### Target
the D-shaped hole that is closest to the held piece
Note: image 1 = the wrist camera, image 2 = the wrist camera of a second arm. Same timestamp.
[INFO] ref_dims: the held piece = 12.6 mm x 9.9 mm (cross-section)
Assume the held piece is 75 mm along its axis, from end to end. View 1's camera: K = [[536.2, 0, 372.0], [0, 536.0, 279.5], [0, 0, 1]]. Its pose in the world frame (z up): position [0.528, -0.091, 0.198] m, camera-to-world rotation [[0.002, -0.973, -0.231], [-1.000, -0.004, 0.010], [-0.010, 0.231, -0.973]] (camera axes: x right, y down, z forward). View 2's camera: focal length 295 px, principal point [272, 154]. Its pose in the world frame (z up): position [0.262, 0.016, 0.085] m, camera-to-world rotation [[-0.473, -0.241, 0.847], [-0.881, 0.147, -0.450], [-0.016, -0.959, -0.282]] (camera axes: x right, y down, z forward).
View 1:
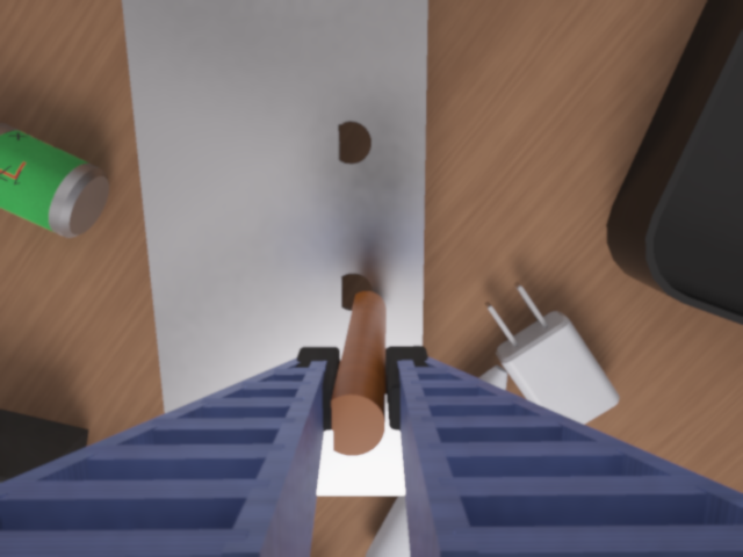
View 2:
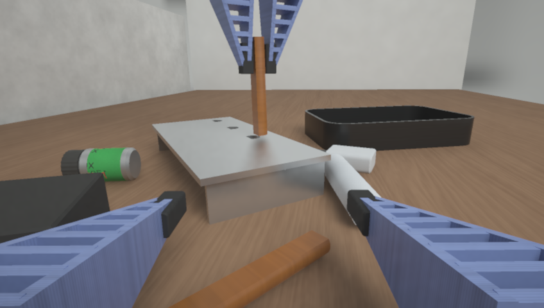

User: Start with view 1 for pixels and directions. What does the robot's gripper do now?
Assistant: Shift the held piece 5.2 mm left and 4.5 mm toward the camera. Then push it straight in.
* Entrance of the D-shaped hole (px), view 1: [352, 292]
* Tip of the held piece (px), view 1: [366, 310]
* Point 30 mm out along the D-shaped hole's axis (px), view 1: [347, 320]
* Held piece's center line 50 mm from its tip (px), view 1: [358, 371]
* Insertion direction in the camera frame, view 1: [0.01, -0.23, 0.97]
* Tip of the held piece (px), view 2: [259, 134]
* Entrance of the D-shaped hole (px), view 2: [252, 137]
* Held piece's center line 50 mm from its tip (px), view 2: [257, 71]
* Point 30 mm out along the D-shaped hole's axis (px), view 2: [251, 101]
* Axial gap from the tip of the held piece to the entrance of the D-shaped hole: 2.9 mm
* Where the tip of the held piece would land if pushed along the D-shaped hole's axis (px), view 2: [260, 137]
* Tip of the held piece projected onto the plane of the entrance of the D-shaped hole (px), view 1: [367, 307]
